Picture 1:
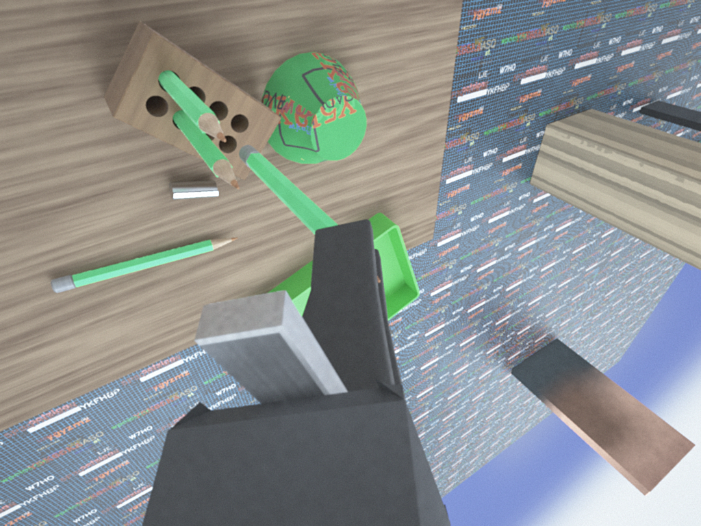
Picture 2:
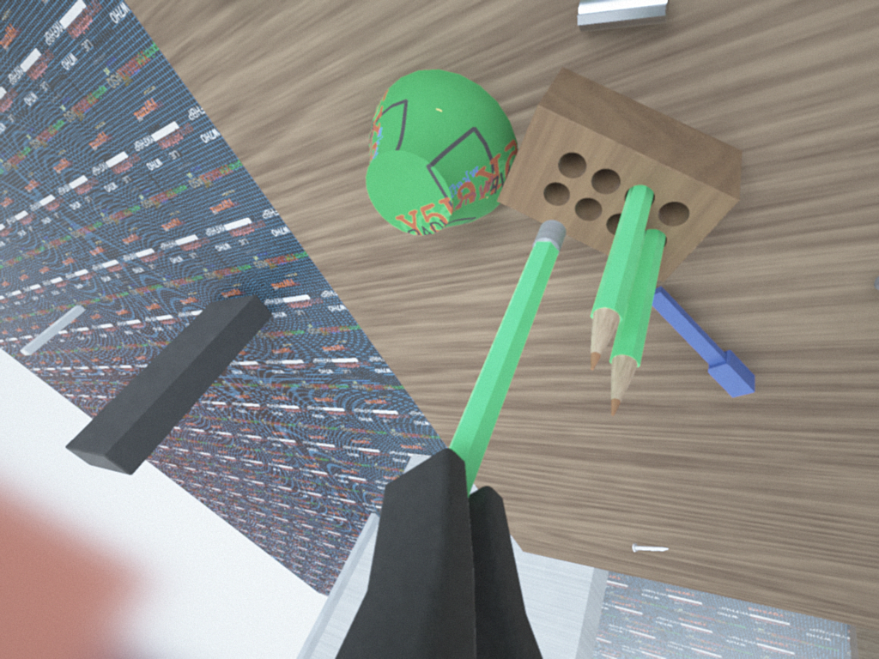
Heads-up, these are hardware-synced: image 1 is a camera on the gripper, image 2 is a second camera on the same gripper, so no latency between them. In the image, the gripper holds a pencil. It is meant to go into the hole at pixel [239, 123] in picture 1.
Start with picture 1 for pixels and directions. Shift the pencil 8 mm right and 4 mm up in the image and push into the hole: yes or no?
Yes. It's already straight, so go ahead.

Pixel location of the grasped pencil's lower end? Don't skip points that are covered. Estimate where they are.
[246, 152]

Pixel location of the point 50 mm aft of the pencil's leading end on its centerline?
[287, 192]

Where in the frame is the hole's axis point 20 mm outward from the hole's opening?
[253, 135]

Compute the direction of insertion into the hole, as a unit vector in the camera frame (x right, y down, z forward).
[-0.53, -0.54, 0.66]

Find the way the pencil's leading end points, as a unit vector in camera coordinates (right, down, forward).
[-0.52, -0.52, 0.68]

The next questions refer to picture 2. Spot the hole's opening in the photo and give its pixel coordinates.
[556, 194]

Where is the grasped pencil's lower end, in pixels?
[553, 229]

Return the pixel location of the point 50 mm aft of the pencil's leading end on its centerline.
[510, 337]

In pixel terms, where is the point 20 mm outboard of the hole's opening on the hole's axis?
[542, 223]

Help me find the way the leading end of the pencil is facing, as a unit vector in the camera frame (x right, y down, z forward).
[0.37, -0.71, 0.59]

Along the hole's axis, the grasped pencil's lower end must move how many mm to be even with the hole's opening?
31 mm

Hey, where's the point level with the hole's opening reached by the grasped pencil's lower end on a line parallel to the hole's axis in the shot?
[574, 182]

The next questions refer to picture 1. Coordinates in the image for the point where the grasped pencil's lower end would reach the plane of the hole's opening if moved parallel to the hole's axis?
[227, 132]
